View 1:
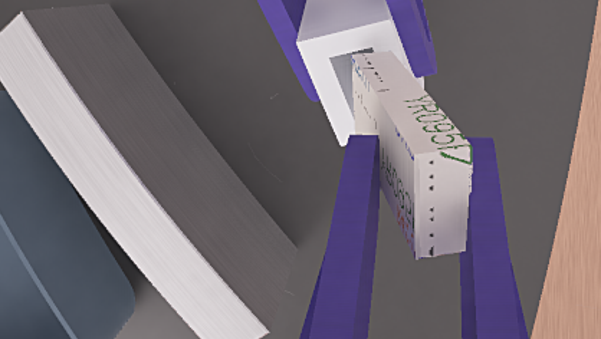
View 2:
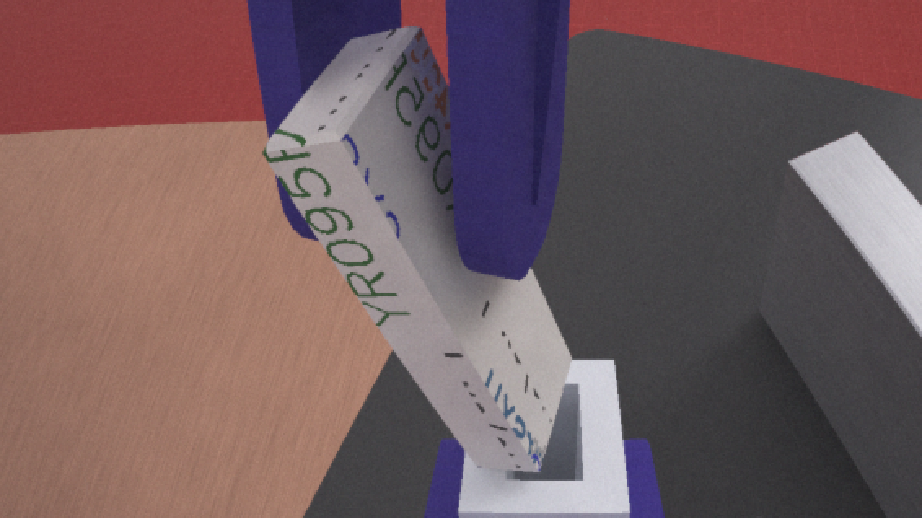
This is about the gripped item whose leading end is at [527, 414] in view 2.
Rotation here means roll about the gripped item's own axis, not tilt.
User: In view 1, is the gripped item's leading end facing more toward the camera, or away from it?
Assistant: Away
